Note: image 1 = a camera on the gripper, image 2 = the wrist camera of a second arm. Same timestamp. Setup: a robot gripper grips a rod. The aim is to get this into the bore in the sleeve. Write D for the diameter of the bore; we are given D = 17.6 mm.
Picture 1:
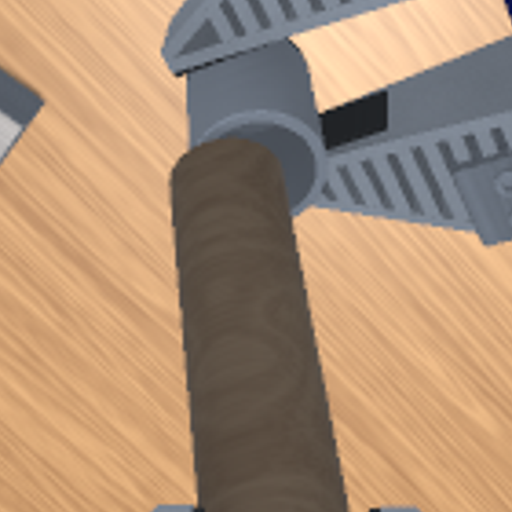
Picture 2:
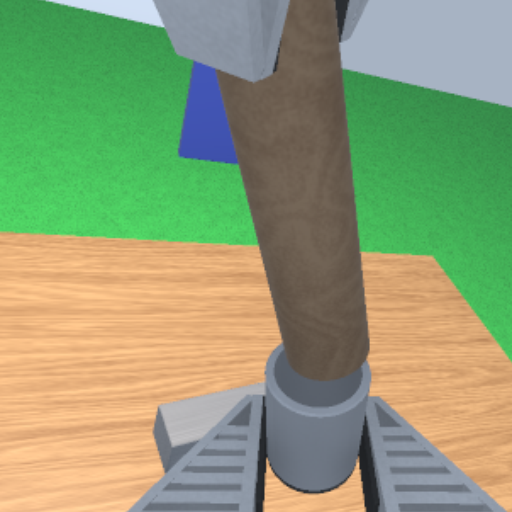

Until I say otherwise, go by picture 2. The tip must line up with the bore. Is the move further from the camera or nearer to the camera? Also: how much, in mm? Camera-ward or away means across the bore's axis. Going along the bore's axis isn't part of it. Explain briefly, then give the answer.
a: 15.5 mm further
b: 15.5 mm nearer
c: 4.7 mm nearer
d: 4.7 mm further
Picture 2: tip at [327, 347], bore at [318, 370]
Picture 1: tip at [226, 181], bore at [258, 172]
Let g be the gap along the axis, d the offset away from picture 2's camera, and s the offset to the right in picture 2
s ≈ 1.5 mm
In picture 2 it looks 4.7 mm out along the axis: 0.64 g + 0.77 d - 0.01 s = 4.7
In picture 1 it looks -4.9 mm across the axis (right is positive): -0.97 d - 0.25 s = -4.9
Solving: g = 1.8 mm, d = 4.7 mm
=> c
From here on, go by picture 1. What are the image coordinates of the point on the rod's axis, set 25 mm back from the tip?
[244, 310]
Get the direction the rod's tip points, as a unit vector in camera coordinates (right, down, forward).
[-0.12, -0.71, 0.69]
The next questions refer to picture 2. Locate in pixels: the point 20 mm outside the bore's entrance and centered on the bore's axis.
[323, 294]
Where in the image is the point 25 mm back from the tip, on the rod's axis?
[310, 247]
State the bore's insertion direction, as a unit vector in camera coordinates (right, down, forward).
[-0.03, 0.79, 0.62]
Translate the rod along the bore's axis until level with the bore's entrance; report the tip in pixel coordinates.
[327, 352]
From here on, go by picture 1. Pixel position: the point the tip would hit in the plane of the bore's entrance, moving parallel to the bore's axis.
[226, 174]
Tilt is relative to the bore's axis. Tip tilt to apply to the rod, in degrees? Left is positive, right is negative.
-3°
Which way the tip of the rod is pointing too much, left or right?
It points too much to the left.
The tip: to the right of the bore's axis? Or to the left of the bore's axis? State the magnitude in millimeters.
left, 4.9 mm
